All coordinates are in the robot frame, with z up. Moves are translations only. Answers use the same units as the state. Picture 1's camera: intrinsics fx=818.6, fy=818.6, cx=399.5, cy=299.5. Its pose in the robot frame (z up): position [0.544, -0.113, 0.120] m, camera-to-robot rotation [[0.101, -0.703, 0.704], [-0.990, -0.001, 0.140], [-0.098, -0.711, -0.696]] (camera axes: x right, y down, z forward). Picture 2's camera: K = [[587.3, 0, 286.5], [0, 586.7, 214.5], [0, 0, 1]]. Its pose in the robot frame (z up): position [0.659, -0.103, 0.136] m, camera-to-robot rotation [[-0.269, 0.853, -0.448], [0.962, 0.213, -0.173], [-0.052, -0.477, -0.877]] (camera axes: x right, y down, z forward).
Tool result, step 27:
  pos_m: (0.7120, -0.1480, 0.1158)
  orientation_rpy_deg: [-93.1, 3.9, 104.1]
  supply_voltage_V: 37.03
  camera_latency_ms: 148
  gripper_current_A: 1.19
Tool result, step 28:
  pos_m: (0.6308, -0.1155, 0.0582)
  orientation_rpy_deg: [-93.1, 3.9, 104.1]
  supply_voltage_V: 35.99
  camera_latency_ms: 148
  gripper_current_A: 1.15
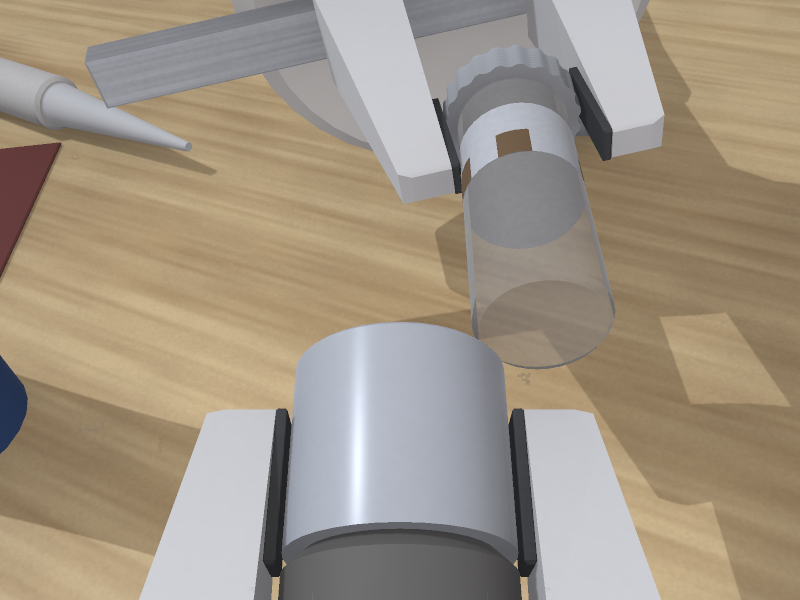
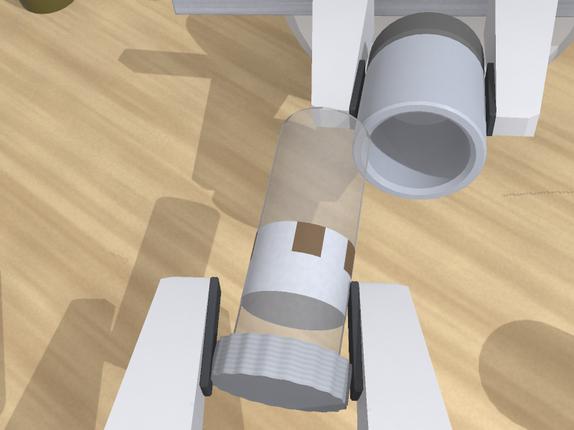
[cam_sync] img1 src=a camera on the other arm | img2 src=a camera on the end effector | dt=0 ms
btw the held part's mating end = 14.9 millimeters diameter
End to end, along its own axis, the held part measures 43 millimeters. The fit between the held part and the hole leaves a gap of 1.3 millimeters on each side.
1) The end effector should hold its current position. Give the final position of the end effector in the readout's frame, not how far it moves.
(0.6308, -0.1155, 0.0582)

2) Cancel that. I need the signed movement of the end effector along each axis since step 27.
(-0.0812, 0.0325, -0.0576)

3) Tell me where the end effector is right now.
(0.6308, -0.1155, 0.0582)

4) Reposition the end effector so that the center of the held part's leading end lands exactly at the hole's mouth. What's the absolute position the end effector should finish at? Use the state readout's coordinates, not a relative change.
(0.6284, -0.1002, 0.0534)
